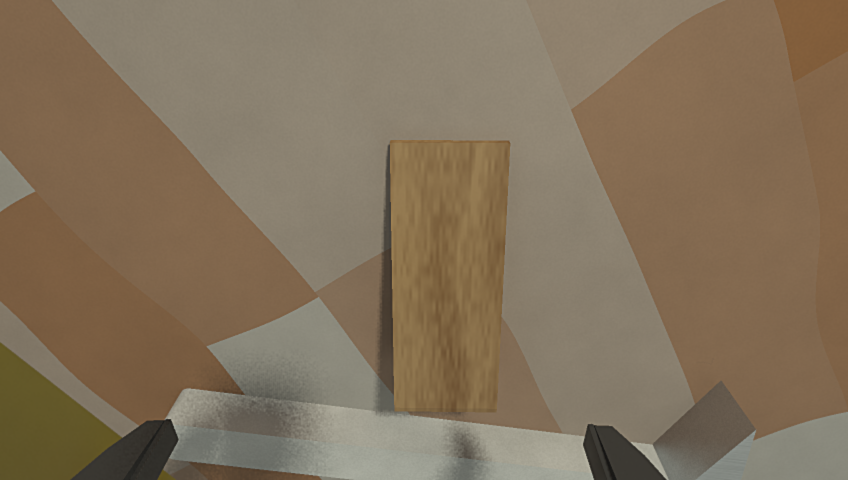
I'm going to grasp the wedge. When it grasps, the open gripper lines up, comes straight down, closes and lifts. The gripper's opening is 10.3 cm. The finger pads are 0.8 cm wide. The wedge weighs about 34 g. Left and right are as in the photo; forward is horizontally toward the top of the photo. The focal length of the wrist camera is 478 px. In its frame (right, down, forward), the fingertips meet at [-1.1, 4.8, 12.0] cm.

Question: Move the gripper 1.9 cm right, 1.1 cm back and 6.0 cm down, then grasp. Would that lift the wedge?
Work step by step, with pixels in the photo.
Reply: Open fingertips: [310, 314] and [587, 316]
Their height above the table: 1.3 cm
Way in: clear.
The fingers overlap it by 0.6 cm from their tips.
Width at the pads: 3.8 cm
Once gripped, the pads press on it head-on.
Weight: about 34 g
Center of mass: [446, 308], 0.1 cm horizontally from the middle of where it's gripped
The pads can hold that.
Answer: Yes.
